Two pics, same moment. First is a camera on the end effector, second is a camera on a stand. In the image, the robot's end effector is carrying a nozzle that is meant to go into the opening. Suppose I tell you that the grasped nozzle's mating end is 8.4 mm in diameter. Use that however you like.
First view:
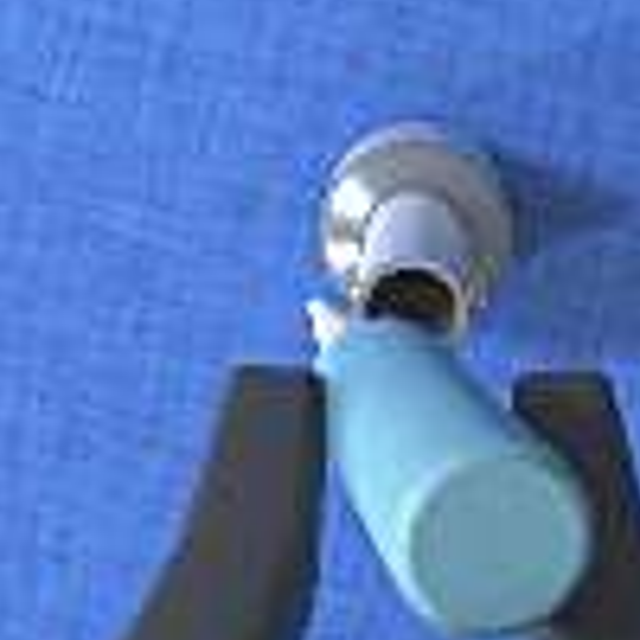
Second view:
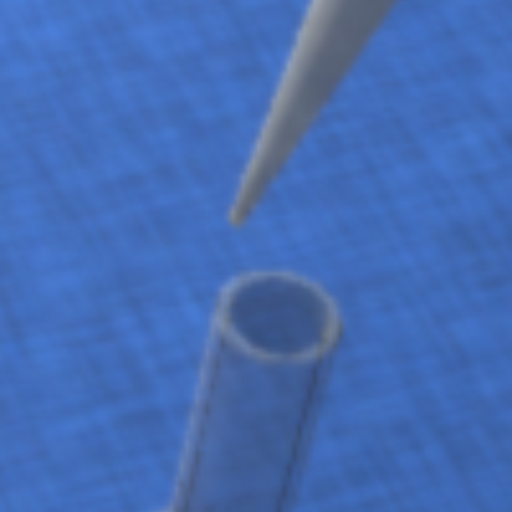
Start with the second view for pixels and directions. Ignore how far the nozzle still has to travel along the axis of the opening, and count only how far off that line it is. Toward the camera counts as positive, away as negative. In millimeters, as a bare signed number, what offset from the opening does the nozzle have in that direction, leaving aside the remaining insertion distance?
-8
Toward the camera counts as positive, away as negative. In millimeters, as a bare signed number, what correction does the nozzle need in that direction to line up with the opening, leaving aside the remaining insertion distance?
8
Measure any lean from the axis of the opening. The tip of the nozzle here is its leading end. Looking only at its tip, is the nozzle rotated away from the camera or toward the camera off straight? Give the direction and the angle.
Away from the camera, 5°
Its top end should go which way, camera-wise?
Away from the camera.
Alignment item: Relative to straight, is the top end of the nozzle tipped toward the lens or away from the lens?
The top end is tipped 5° toward the lens.
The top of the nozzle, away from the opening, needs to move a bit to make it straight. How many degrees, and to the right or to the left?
10° to the left
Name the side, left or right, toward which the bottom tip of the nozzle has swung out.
left
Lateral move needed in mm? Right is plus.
7 mm
